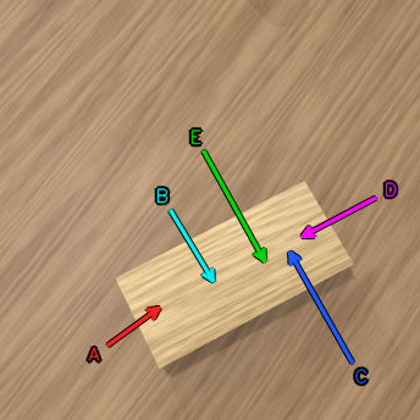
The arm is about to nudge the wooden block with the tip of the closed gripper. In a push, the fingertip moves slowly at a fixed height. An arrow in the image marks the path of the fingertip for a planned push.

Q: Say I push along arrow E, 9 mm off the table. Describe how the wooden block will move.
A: It slides, and turns clockwise by about 35° (seen from above).

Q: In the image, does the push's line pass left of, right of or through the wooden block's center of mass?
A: Right of it

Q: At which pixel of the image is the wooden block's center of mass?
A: [232, 273]

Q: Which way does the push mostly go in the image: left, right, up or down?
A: down

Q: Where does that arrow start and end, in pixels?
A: From [204, 151] to [264, 260]
